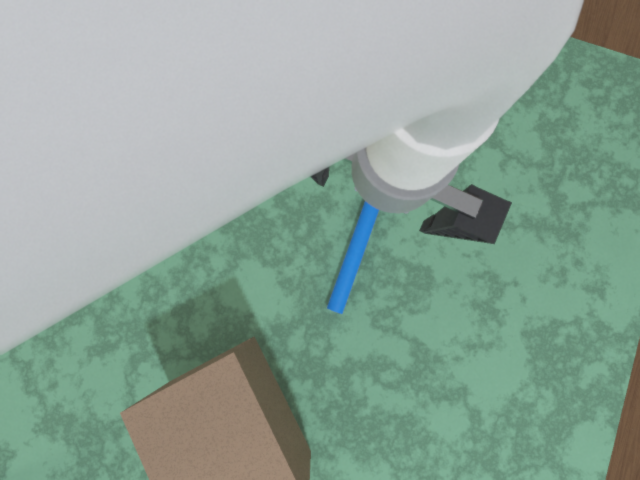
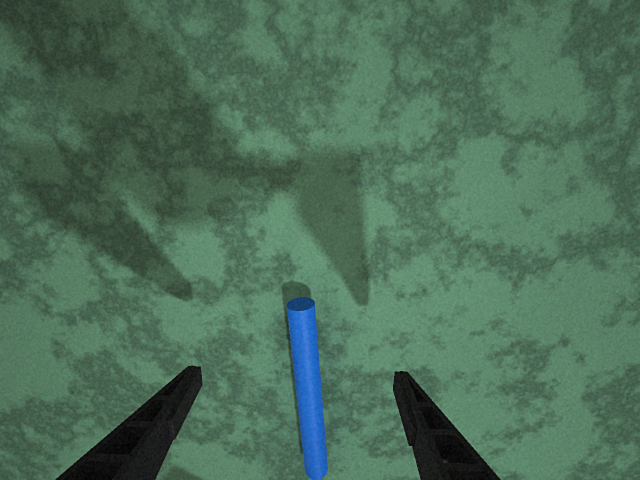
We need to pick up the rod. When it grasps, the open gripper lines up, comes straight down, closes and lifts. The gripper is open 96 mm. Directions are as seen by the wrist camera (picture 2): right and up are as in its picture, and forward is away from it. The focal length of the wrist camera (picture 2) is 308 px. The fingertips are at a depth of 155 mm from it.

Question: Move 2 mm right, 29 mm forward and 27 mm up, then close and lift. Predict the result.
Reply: It's held firmly, and lifts cleanly.

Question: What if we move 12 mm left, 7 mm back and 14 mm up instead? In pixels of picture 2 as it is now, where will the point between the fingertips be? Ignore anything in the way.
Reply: [270, 354]

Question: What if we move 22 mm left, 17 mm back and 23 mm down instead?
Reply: [245, 444]

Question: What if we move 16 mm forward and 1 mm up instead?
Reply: [299, 362]
